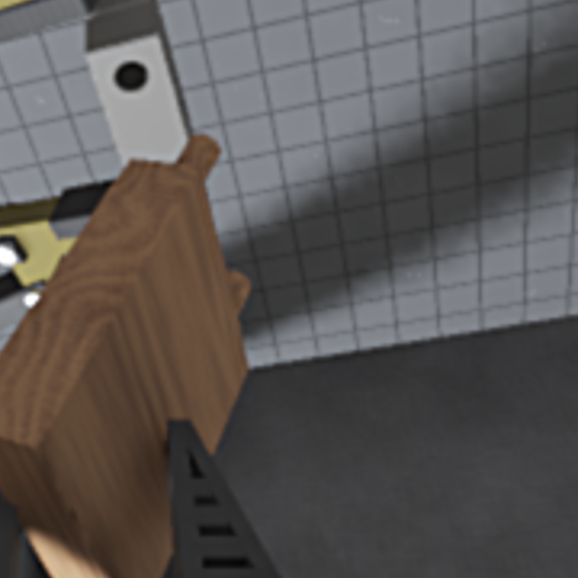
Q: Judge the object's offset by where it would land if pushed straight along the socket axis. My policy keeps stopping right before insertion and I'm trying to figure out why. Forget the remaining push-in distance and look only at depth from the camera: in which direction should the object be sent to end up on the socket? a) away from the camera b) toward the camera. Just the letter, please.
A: b
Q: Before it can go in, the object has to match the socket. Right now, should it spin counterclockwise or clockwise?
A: counterclockwise
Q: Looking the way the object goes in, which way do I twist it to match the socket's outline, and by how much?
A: Counterclockwise, 2°
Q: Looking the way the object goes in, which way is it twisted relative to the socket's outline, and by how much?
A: Clockwise, 2°
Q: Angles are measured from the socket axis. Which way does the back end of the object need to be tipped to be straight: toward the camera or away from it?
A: The back end needs to be tipped toward the camera.
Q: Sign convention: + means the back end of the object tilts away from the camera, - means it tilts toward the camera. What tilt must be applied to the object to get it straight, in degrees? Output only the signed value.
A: -4
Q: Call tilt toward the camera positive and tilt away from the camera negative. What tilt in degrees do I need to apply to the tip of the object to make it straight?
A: -4°
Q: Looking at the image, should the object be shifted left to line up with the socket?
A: Yes
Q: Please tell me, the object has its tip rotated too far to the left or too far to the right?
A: Too far to the right.
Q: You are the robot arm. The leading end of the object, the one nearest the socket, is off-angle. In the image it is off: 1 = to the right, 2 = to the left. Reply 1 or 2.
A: 1
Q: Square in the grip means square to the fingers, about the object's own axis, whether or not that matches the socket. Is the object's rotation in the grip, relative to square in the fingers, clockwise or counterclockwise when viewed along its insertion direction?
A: Counterclockwise
